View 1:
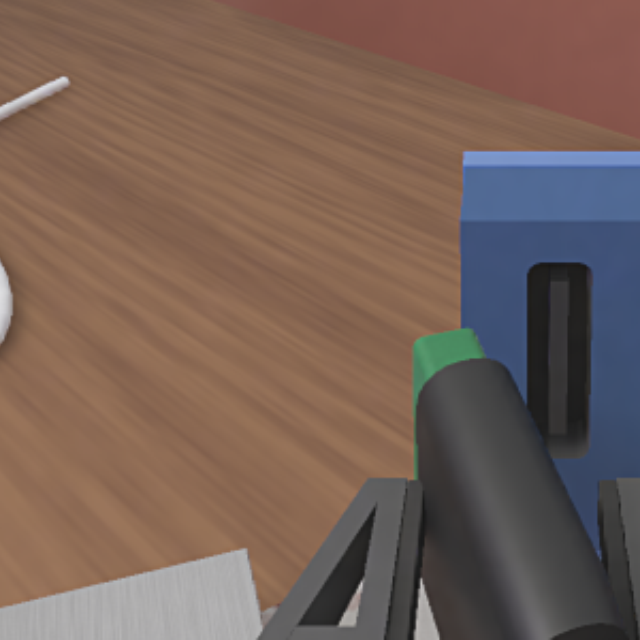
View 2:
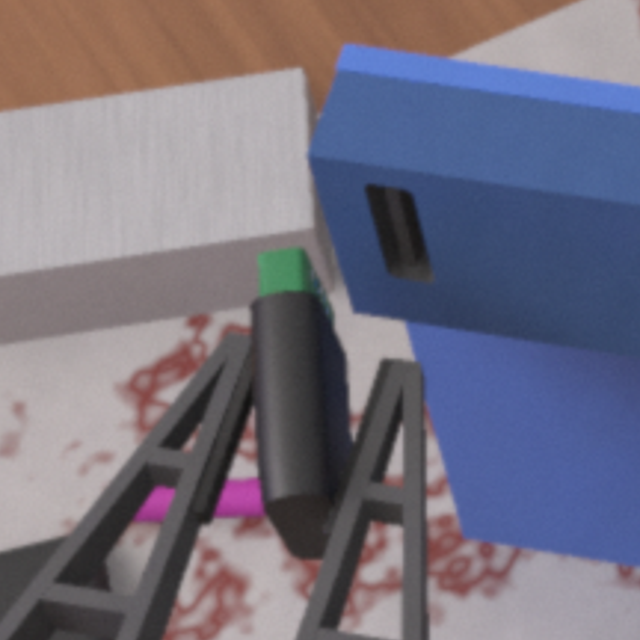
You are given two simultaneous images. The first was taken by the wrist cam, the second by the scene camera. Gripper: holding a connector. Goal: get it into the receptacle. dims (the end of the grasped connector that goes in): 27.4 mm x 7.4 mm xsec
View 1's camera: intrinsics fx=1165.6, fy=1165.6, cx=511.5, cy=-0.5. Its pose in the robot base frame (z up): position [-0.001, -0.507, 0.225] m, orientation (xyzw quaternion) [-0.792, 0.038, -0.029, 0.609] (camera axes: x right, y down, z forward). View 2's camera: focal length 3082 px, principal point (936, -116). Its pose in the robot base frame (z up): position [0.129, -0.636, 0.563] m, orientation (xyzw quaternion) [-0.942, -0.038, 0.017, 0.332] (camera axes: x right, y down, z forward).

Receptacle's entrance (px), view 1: (558, 363)
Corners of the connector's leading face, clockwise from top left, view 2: (256, 252), (304, 245), (335, 311), (289, 317)
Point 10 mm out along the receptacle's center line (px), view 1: (562, 410)
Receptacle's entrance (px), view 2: (399, 234)
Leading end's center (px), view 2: (296, 282)
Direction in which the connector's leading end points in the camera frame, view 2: [-0.15, -0.86, 0.49]
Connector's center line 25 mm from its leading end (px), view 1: (511, 600)
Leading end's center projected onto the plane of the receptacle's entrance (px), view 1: (448, 371)
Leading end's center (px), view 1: (443, 423)
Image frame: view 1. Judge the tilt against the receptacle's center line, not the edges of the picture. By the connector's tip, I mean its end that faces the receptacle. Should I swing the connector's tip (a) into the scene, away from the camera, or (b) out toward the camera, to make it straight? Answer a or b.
a
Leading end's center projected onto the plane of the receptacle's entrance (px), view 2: (317, 225)
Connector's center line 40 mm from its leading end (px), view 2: (309, 522)
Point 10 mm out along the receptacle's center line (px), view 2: (382, 287)
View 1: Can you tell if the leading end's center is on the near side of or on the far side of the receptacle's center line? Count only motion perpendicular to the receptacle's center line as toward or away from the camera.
Far side
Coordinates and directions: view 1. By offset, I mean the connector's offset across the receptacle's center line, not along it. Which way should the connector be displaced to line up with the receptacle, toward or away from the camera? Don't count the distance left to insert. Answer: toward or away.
toward
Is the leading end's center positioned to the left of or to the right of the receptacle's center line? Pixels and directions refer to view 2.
Left
